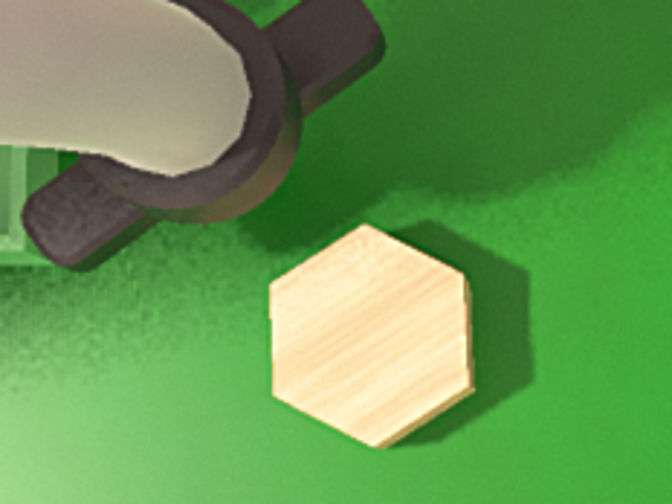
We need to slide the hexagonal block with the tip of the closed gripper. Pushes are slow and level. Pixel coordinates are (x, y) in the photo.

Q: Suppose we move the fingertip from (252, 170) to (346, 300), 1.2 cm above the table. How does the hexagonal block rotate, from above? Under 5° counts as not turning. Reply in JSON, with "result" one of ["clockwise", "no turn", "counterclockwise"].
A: {"result": "no turn"}
